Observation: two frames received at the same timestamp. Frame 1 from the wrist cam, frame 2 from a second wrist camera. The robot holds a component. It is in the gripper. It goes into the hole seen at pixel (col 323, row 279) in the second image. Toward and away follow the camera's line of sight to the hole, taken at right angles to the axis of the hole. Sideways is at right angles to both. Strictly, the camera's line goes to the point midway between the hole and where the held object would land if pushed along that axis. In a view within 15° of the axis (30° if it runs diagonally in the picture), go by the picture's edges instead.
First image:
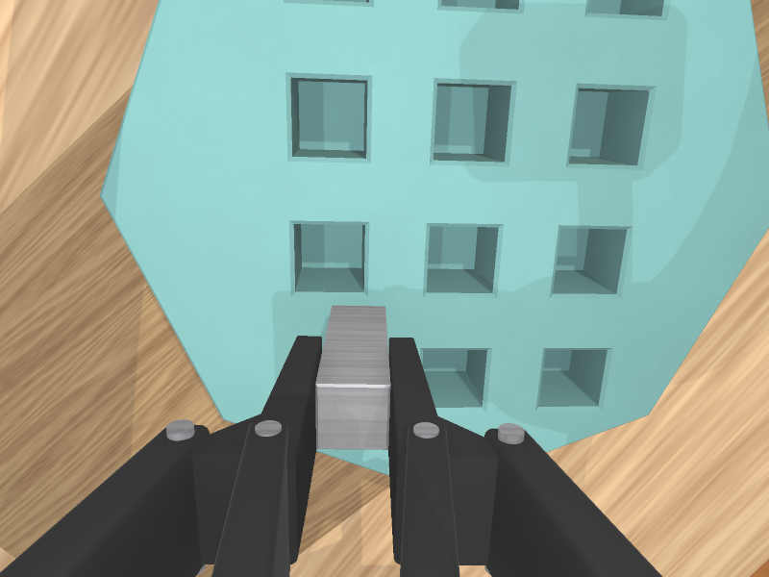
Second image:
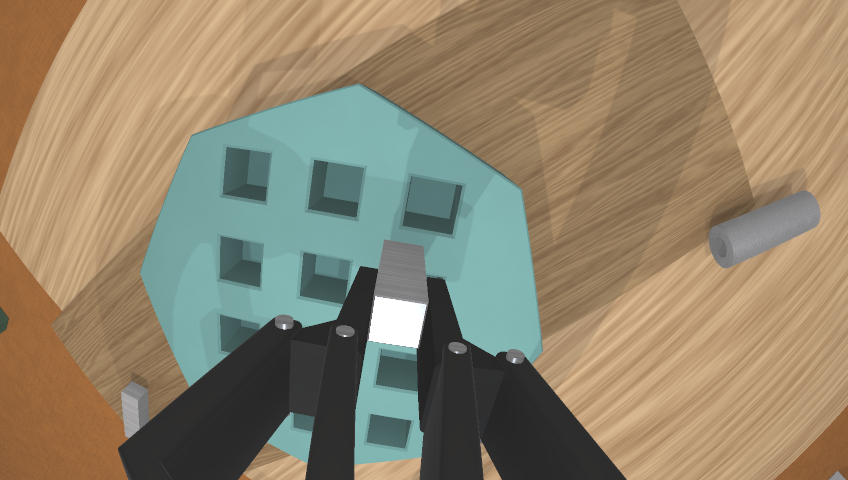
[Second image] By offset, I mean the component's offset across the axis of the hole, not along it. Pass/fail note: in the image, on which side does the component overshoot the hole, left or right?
Right
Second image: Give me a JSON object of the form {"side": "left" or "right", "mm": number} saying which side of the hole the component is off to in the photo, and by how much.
{"side": "right", "mm": 29.4}
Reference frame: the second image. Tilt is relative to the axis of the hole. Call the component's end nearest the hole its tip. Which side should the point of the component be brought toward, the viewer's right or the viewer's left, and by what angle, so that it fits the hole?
The viewer's right, 3°
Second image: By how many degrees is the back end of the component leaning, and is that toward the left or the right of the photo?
3°, toward the right.
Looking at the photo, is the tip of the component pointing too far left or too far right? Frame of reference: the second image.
It's pointing too far left.
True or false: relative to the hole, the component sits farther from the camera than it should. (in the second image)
False
